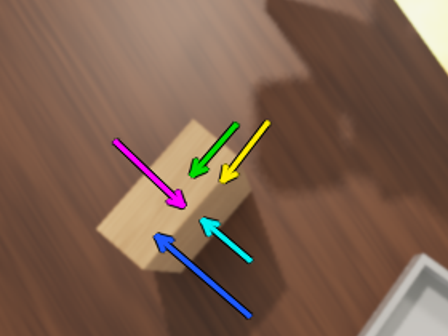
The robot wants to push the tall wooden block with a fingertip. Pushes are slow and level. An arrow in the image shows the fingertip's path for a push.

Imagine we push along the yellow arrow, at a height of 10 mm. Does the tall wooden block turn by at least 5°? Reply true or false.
false

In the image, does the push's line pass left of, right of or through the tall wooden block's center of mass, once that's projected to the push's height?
Through it

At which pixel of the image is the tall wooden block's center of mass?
(186, 206)

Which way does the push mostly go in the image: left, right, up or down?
down
